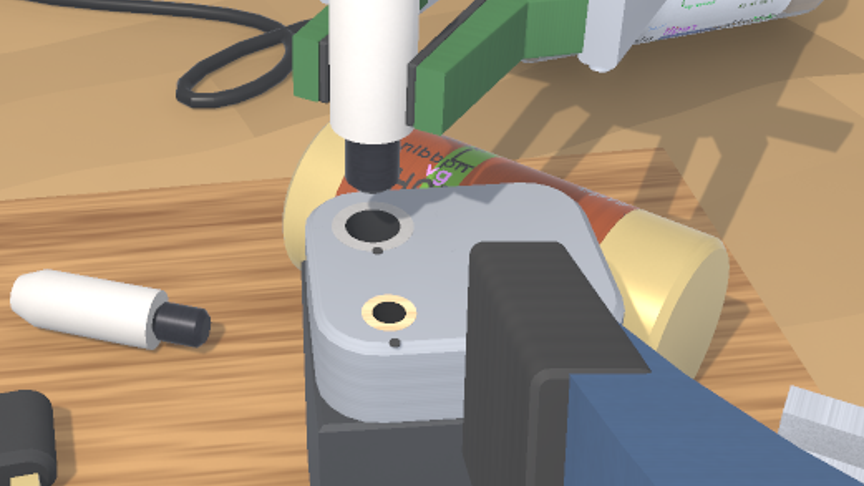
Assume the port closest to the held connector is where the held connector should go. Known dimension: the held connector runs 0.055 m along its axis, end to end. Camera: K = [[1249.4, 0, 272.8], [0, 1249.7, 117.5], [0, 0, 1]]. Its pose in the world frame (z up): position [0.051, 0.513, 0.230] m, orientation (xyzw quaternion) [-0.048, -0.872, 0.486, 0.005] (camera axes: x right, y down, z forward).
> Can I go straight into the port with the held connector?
Yes. It's lined up and straight, so guide it straight in.

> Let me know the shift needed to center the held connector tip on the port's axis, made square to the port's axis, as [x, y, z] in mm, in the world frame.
[-0.2, 0.0, 0.0]

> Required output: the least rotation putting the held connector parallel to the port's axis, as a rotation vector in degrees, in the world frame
[-1, 0, 0]

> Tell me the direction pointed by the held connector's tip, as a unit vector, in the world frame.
[0.01, 0.01, -1.00]

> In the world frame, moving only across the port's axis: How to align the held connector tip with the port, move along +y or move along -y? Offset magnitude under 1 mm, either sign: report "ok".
ok
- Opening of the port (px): (372, 225)
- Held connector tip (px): (372, 183)
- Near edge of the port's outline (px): (372, 242)
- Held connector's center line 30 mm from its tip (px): (373, 46)
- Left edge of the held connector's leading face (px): (353, 182)
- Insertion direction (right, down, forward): [0.04, 0.85, 0.53]
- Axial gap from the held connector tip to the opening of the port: 10.4 mm
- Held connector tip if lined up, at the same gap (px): (372, 183)
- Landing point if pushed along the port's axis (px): (371, 226)
